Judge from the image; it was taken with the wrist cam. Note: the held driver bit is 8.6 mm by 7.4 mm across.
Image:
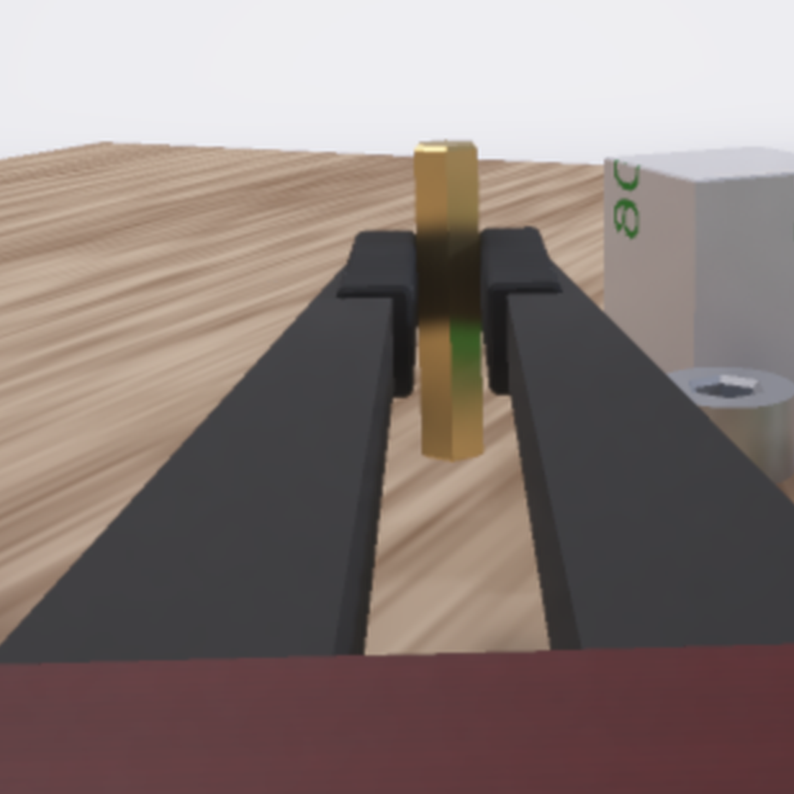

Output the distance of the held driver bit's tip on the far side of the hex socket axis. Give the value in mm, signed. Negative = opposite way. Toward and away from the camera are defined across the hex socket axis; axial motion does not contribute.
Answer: -28

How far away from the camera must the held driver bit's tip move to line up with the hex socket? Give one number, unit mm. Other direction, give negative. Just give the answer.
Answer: 28

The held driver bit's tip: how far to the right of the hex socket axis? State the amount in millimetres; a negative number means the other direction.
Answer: -35

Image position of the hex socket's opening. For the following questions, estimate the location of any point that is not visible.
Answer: (725, 386)

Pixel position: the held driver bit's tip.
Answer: (452, 451)

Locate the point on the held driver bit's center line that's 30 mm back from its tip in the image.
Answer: (447, 207)

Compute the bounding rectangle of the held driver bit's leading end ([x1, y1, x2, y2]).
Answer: [426, 442, 479, 461]

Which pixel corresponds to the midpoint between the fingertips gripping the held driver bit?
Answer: (448, 274)

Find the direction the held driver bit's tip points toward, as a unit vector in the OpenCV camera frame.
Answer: [0.02, 0.99, 0.16]

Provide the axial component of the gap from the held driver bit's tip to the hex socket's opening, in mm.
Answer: 0 mm

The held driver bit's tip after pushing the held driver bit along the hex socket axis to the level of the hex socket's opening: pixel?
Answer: (452, 453)

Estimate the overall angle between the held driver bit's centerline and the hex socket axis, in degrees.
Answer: 0°
